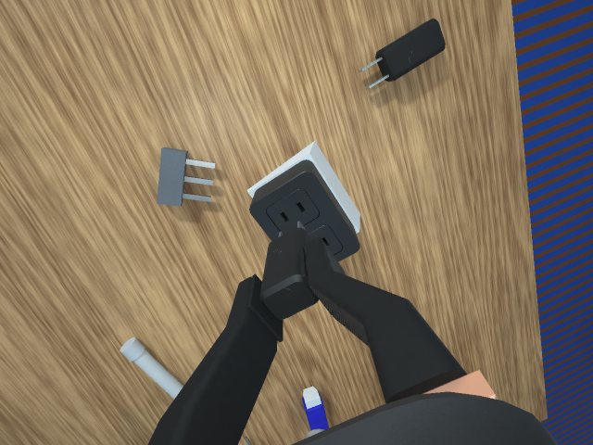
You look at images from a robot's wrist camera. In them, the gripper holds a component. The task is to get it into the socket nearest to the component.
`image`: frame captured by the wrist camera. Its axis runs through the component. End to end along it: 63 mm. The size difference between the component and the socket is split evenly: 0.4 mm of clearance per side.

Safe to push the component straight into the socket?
Yes. It's lined up and straight, so guide it straight in.
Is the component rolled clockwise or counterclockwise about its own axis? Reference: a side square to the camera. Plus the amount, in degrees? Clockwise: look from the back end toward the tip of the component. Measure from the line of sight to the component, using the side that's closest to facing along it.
35 degrees counterclockwise
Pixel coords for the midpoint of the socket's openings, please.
(292,212)
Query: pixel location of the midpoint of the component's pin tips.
(292,230)
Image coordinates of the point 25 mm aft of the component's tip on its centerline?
(291,252)
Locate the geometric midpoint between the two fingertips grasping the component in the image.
(291,278)
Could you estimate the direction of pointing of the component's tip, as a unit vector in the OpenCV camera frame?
[0.01, -0.43, 0.90]
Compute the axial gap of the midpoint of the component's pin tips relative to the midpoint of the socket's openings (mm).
25.3
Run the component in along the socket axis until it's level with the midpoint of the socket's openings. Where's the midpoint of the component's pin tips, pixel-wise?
(292,212)
